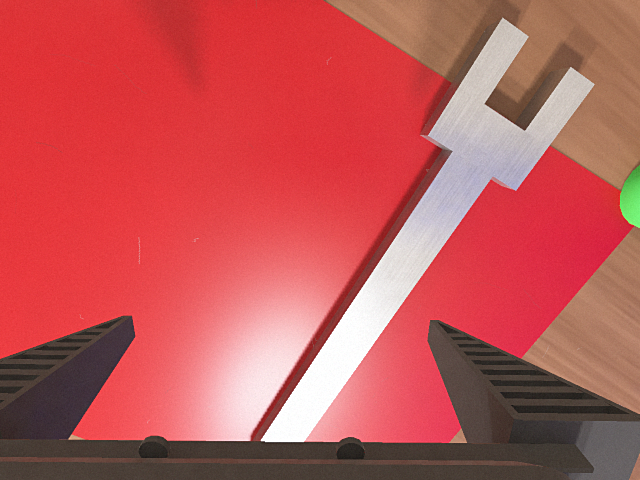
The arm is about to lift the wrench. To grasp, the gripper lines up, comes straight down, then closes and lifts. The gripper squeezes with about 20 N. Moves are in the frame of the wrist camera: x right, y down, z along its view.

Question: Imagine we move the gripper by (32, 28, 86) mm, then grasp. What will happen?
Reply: The fingers miss it, and close on air.

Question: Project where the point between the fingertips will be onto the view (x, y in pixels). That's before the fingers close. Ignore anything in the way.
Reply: (353, 339)

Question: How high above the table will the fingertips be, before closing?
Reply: 17 mm
